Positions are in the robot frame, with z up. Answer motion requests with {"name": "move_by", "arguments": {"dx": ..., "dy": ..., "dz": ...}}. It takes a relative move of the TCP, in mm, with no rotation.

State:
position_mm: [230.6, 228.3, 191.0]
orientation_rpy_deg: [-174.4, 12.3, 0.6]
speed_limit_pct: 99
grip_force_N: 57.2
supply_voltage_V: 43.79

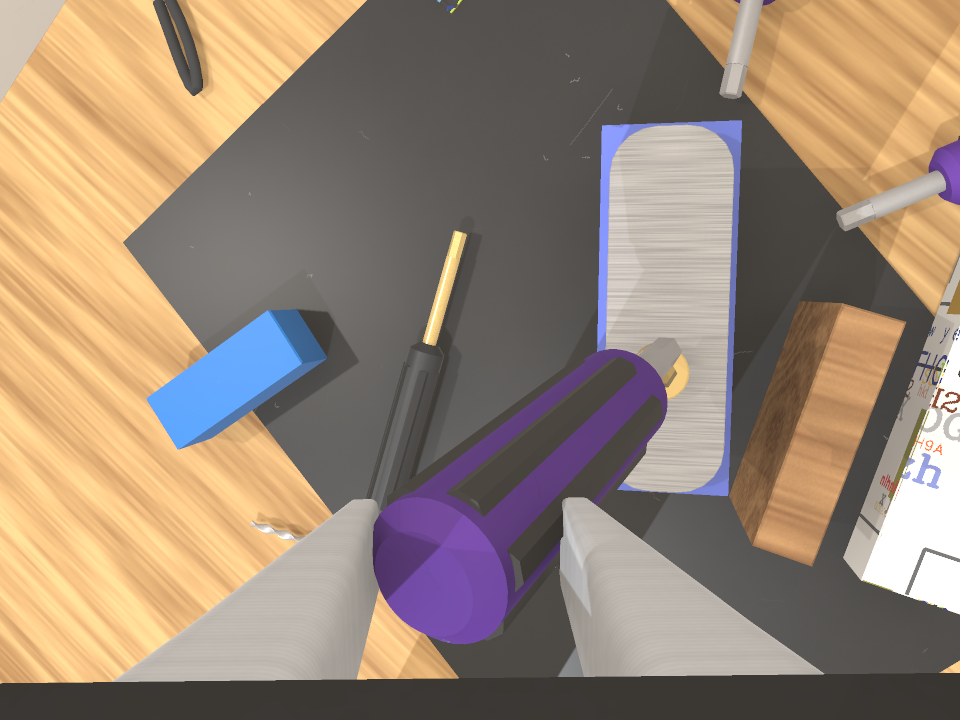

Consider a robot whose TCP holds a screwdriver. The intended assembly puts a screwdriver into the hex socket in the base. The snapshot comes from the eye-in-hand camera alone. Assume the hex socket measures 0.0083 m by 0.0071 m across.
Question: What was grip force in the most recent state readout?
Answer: 57.2 N

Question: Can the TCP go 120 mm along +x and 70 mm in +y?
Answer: {"name": "move_by", "arguments": {"dx": 120.0, "dy": 70.0, "dz": 0.0}}
